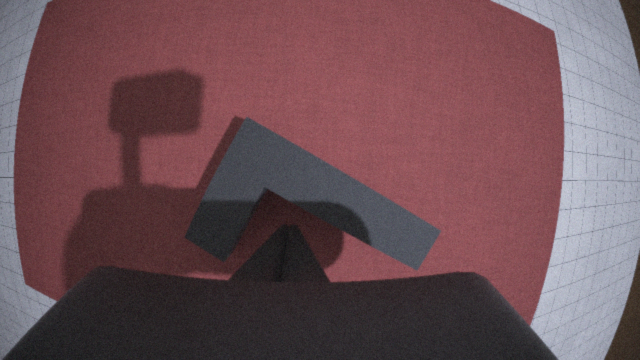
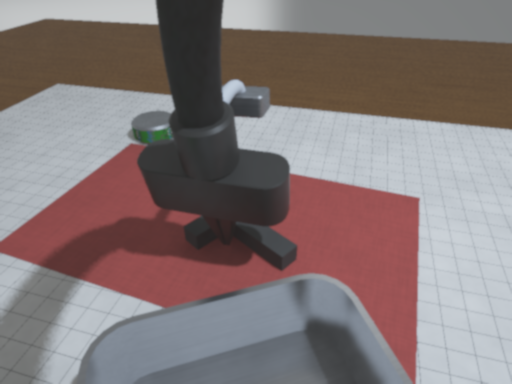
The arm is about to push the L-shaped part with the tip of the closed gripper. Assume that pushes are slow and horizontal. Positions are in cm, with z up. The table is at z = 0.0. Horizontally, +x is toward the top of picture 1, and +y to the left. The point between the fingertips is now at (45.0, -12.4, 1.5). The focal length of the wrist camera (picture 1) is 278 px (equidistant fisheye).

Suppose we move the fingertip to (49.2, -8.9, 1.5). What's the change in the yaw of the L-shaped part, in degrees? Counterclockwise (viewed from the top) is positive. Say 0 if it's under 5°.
-17

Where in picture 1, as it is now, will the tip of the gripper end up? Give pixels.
(226, 163)
